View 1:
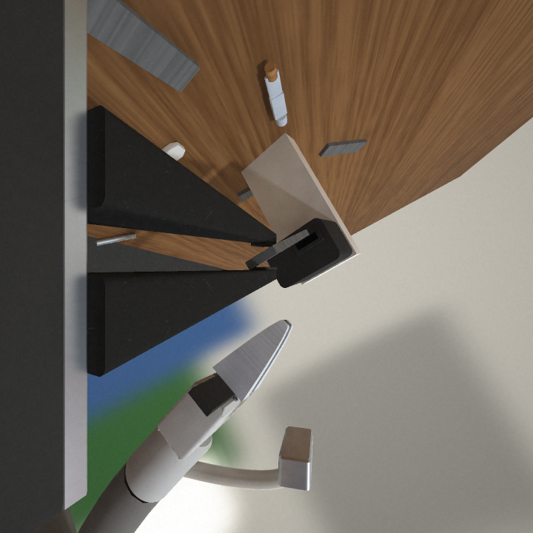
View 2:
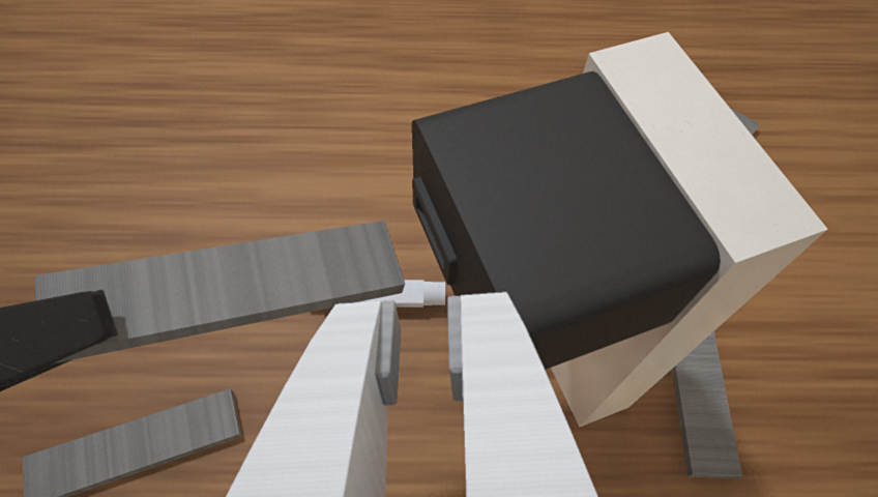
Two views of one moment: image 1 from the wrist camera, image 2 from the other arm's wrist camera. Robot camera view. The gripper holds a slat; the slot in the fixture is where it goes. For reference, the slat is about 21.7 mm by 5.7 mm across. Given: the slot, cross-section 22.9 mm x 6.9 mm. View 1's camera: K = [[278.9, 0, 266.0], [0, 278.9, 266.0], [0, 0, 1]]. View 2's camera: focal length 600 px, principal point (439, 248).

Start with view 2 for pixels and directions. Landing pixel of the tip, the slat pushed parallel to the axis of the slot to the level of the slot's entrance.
(431, 244)

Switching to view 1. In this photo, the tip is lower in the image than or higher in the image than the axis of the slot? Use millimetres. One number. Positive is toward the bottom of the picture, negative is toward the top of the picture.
-2.9

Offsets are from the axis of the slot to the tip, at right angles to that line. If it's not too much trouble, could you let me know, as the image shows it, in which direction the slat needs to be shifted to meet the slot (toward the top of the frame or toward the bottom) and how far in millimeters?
Toward the bottom of the frame, 2.9 mm

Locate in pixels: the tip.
(297, 238)

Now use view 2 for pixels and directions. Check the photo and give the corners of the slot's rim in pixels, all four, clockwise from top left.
(416, 194), (443, 258), (443, 270), (416, 207)

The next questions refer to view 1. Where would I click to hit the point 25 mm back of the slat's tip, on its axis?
(290, 242)

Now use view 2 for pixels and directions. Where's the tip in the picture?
(393, 256)

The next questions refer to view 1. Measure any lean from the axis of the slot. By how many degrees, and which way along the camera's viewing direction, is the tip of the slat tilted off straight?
7.8° away from the camera

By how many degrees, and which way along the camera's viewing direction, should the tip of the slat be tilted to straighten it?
7.8° toward the camera

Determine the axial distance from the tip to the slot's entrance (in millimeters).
11.8

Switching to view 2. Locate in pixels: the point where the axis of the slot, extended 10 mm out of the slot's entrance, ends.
(396, 242)

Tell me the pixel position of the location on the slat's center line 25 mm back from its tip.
(307, 271)

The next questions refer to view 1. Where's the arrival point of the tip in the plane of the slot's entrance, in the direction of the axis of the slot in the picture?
(302, 238)

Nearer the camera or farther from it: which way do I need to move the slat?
Nearer the camera.

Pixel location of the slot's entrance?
(306, 241)

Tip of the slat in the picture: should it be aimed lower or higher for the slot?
lower

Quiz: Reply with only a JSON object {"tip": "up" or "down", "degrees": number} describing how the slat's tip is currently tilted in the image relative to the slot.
{"tip": "up", "degrees": 8.0}

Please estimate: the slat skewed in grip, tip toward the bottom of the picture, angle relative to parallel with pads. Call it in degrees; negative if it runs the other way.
-13.2

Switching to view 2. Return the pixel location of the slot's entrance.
(429, 231)

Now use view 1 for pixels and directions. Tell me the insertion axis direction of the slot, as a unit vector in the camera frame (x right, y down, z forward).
[0.48, -0.09, 0.87]

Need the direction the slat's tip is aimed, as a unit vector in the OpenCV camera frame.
[0.35, -0.23, 0.91]

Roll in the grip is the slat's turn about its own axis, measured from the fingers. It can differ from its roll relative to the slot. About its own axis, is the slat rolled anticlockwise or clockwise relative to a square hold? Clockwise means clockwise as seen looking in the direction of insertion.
anticlockwise

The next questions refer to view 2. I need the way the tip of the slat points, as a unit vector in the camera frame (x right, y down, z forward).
[0.93, -0.17, 0.33]

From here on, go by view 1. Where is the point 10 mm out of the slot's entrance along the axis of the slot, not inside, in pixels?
(302, 241)
